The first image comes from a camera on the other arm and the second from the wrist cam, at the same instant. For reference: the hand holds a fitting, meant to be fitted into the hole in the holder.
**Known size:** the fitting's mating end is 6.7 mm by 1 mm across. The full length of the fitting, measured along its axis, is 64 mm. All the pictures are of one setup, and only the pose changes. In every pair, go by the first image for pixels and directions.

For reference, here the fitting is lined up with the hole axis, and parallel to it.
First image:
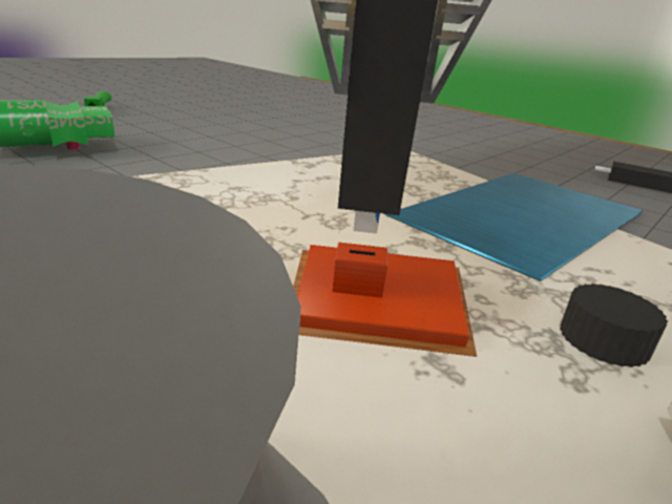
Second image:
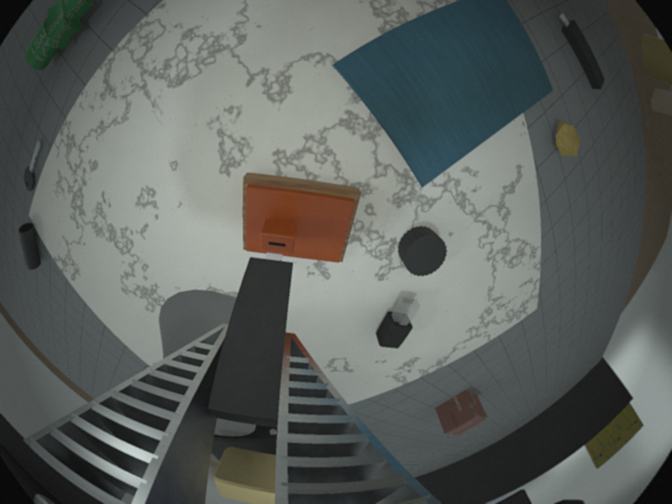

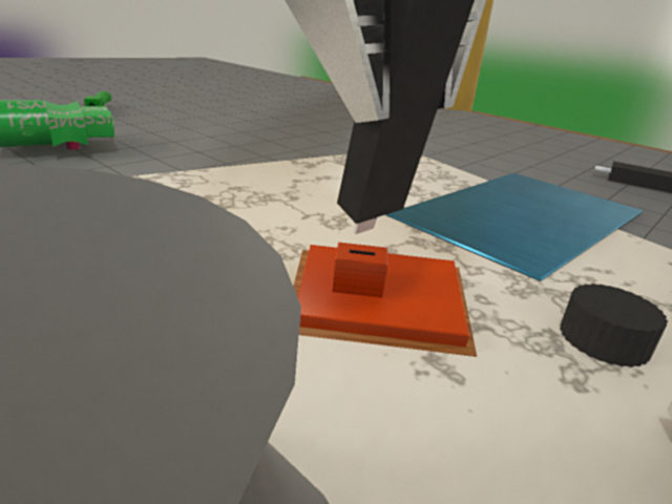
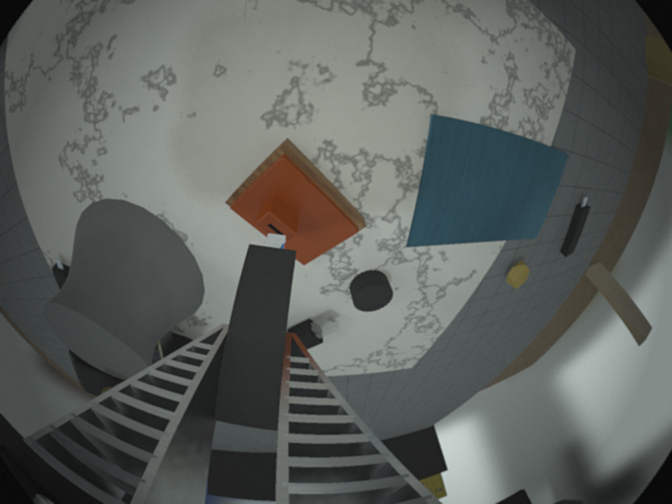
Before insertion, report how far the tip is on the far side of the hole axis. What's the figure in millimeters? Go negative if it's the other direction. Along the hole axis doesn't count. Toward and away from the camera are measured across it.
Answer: 2.7
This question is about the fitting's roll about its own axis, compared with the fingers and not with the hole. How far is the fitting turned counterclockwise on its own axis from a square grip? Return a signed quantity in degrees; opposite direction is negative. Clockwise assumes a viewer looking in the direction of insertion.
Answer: 0

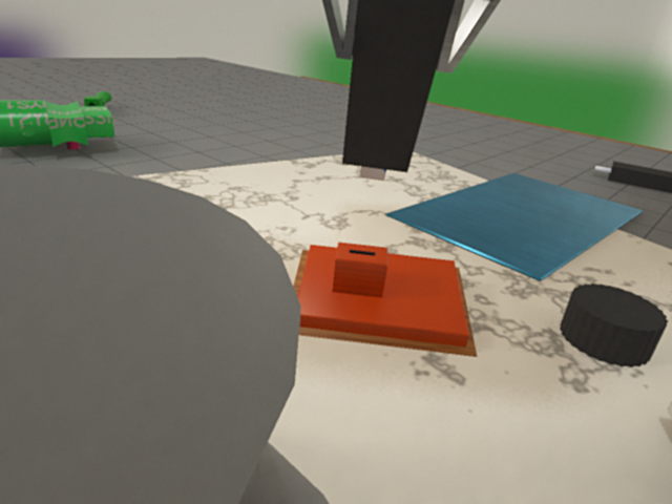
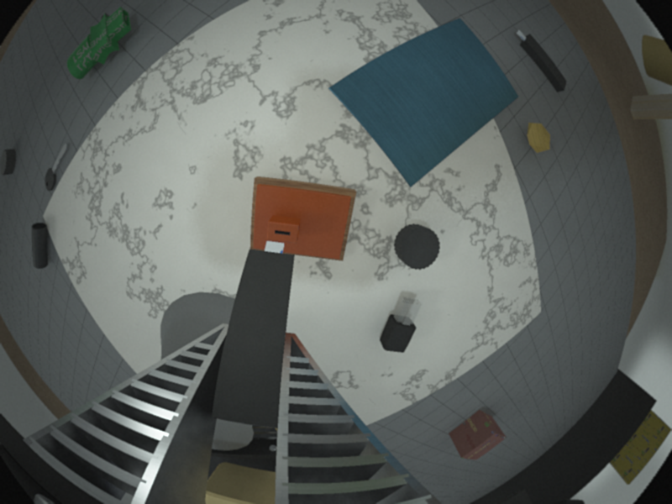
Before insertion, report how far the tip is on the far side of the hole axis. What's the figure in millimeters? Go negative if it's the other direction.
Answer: 3.6
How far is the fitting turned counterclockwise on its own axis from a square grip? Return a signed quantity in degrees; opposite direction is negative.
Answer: 0

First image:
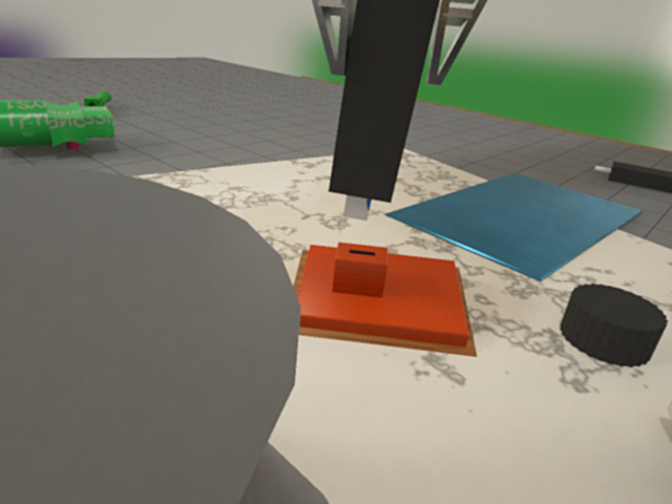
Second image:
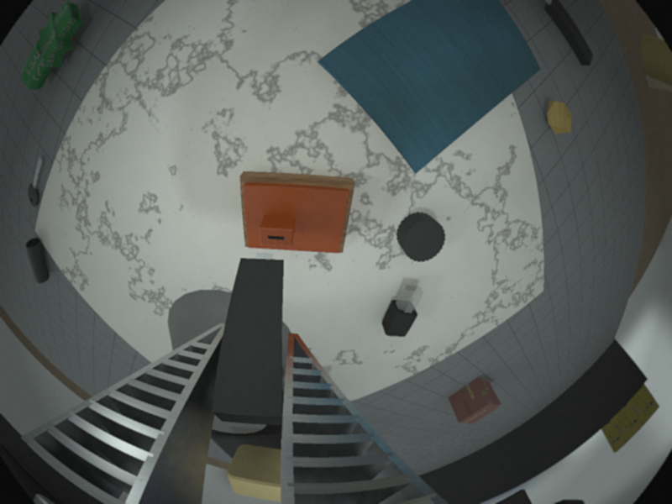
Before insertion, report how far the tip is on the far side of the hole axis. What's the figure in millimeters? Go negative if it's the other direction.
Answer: -0.4
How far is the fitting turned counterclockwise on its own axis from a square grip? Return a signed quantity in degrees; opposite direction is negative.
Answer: 3
